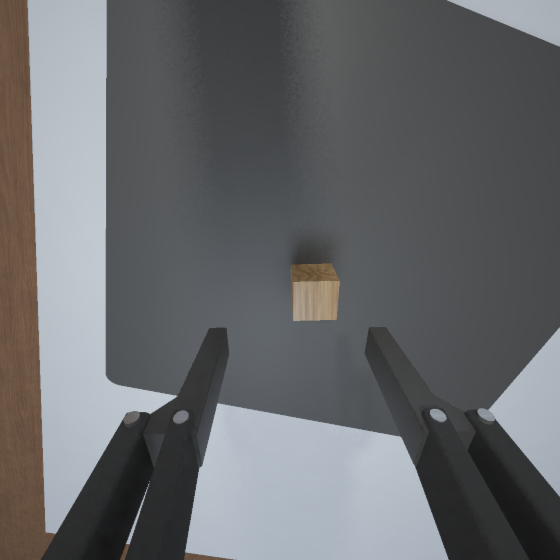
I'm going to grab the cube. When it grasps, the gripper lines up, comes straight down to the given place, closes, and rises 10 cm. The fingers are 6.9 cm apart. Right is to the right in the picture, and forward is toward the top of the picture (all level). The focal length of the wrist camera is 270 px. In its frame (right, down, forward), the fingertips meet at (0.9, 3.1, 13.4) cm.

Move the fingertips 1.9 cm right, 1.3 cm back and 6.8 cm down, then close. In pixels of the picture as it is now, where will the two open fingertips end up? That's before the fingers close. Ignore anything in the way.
(269, 298) and (361, 297)

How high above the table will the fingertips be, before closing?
3.4 cm

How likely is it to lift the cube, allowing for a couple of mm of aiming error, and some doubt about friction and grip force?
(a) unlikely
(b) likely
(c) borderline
c
